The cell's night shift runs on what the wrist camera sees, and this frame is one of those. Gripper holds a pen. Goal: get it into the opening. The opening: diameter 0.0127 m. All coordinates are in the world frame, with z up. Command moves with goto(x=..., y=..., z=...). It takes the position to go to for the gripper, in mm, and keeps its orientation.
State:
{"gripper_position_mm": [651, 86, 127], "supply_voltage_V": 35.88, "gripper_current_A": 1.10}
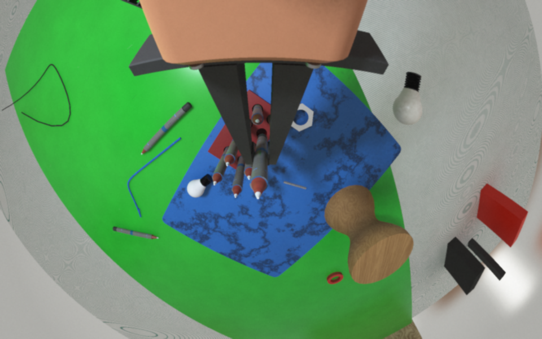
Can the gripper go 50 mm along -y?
goto(x=651, y=36, z=127)
